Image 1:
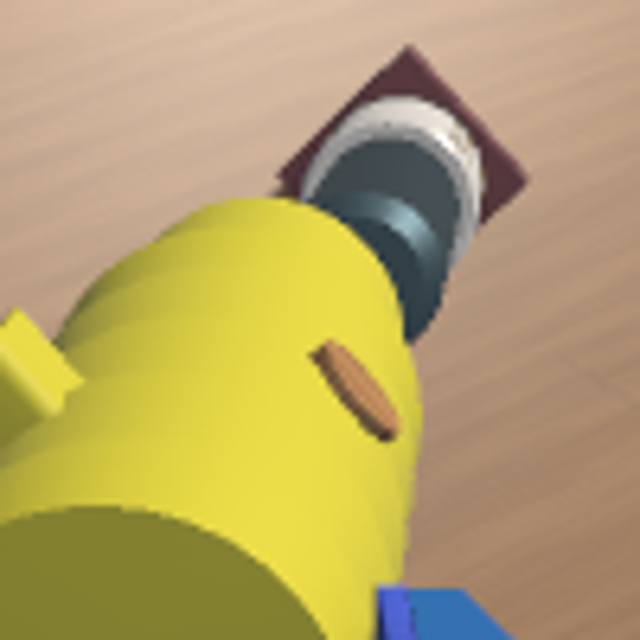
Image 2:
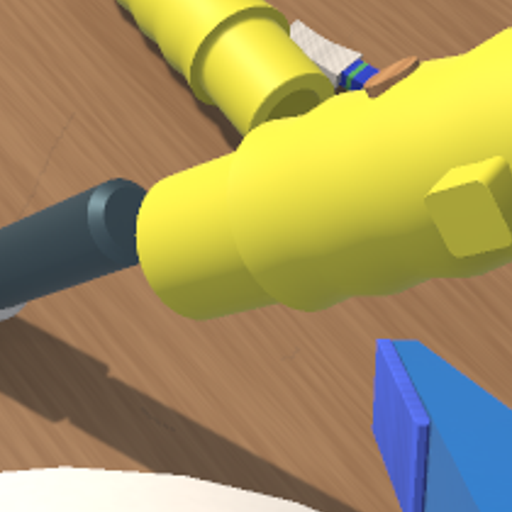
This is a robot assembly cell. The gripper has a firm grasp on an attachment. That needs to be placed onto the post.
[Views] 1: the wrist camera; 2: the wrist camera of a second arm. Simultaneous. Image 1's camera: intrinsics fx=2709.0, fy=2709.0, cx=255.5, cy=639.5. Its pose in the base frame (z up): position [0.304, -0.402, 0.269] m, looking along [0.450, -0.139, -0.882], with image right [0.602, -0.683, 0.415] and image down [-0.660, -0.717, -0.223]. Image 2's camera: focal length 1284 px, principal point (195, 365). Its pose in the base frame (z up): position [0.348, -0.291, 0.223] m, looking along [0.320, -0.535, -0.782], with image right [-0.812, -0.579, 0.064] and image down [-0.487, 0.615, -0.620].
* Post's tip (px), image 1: (358, 280)
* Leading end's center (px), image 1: (260, 338)
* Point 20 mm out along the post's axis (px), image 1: (342, 318)
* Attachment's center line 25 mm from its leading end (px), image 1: (230, 417)
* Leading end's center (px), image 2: (193, 247)
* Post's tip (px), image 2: (131, 219)
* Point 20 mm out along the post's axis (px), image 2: (200, 192)
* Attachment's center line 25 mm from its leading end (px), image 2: (301, 214)
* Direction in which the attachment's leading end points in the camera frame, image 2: [-0.65, 0.13, 0.75]
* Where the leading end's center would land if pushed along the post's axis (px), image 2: (145, 263)
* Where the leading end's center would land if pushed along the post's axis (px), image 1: (275, 311)
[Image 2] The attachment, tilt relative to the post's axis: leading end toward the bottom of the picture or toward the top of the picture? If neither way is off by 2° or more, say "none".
none
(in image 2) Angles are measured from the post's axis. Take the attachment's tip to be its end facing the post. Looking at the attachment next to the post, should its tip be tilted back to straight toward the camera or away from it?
Its tip should be tilted back away from the camera.
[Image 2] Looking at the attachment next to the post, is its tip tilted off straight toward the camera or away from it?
Its tip is tilted off toward the camera.
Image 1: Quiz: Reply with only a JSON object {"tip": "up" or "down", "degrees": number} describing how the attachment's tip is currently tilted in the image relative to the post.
{"tip": "up", "degrees": 4}
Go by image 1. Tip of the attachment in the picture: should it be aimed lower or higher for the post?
lower
